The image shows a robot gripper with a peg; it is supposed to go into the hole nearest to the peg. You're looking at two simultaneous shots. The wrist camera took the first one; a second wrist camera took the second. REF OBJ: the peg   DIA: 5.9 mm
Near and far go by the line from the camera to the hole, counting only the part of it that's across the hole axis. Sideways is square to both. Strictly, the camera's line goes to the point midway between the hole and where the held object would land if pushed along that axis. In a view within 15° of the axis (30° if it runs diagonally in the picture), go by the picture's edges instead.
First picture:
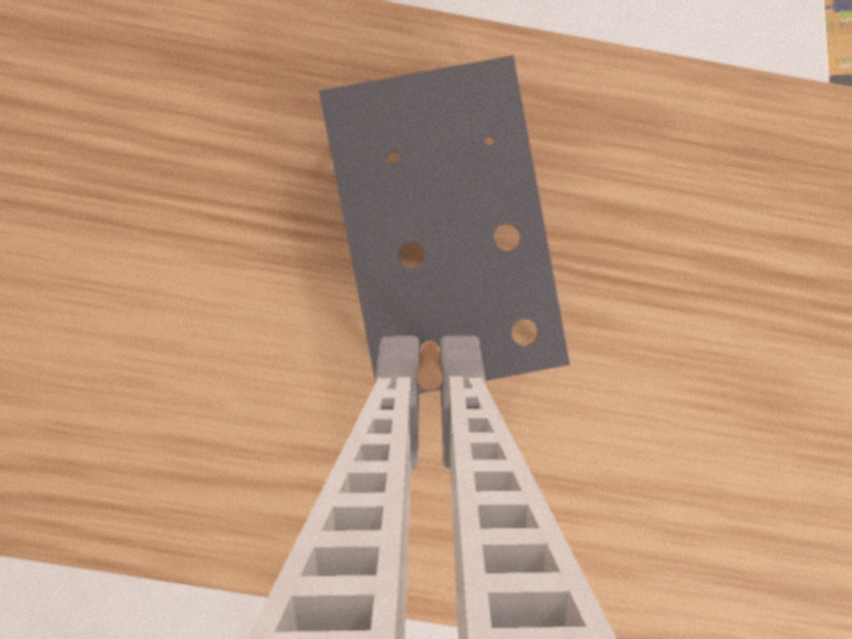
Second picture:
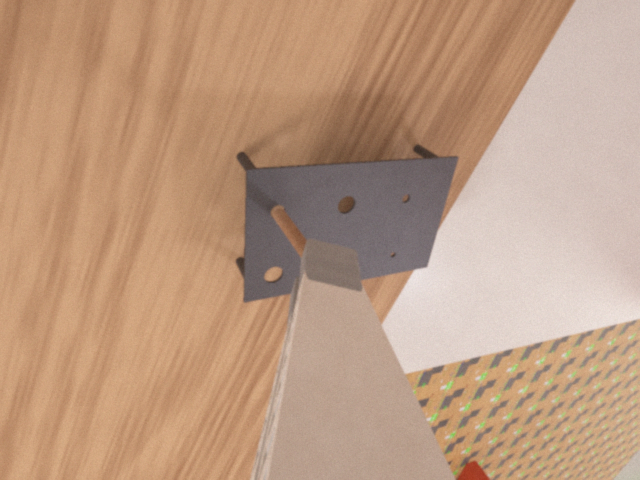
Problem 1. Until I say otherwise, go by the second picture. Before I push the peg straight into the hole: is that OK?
Yes. It's lined up and straight, so push it straight in.
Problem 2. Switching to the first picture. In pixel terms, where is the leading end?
(430, 351)
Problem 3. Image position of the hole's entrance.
(429, 350)
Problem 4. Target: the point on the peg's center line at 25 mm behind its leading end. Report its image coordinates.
(429, 358)
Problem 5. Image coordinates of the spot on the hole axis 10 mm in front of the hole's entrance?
(429, 353)
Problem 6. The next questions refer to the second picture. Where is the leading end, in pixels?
(279, 214)
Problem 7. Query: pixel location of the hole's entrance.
(278, 212)
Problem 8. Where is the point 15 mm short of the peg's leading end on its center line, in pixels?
(291, 230)
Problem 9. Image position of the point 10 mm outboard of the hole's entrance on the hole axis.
(285, 223)
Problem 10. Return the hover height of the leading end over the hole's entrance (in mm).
1.7
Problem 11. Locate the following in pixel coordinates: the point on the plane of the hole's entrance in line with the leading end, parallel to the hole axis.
(277, 212)
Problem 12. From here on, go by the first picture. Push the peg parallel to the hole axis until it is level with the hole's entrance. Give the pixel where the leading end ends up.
(429, 350)
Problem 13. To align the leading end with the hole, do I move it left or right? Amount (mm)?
0.1 mm left
